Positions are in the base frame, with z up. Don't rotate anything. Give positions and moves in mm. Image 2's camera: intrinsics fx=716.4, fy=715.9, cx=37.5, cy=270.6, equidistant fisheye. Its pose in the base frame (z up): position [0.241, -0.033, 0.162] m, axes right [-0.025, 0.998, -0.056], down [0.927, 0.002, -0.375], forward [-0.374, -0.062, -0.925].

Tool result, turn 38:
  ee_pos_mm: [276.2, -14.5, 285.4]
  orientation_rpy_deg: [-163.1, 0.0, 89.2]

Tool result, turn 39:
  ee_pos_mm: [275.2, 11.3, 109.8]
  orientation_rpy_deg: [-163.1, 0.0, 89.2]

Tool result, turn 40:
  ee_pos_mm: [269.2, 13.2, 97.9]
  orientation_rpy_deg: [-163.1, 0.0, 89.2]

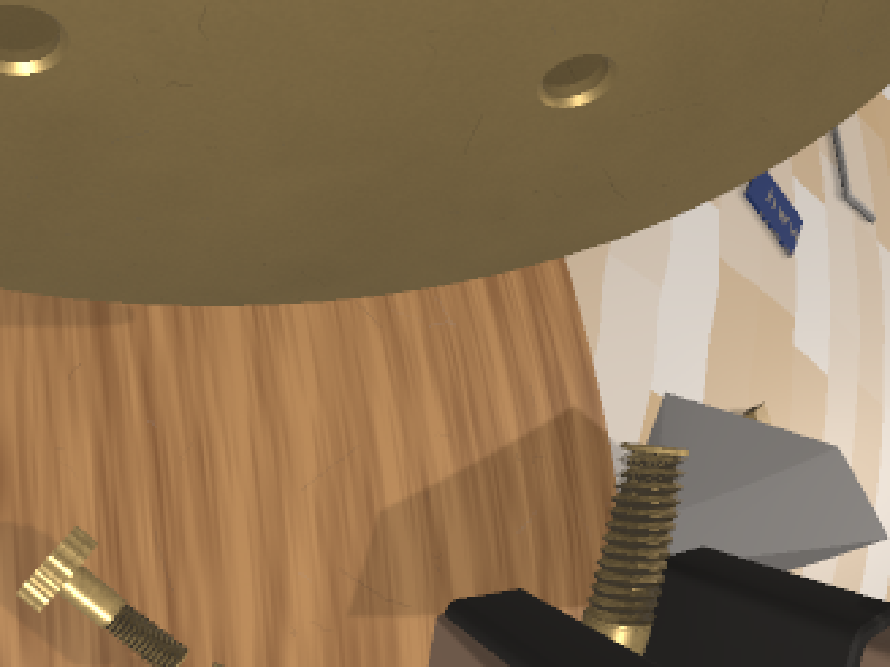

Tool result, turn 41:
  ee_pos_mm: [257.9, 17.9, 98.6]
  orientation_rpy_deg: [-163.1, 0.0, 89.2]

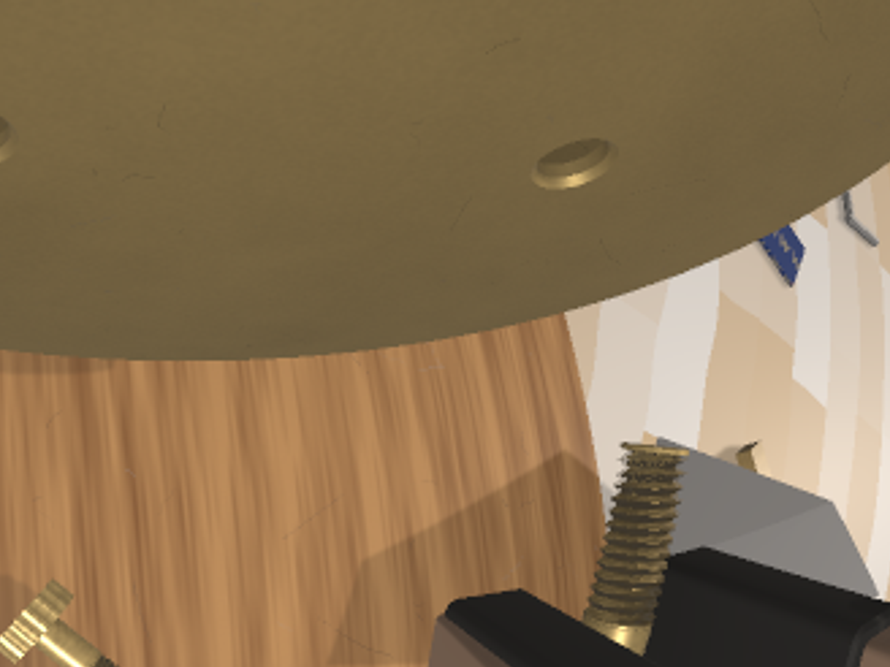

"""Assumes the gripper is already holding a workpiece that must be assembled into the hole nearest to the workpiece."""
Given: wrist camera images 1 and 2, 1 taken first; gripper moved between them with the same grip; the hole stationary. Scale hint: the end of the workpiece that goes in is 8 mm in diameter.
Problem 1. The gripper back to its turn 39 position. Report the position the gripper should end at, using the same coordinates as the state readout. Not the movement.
[275.2, 11.3, 109.8]
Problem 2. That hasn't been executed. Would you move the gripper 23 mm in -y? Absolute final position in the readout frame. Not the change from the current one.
[257.9, -5.1, 98.6]
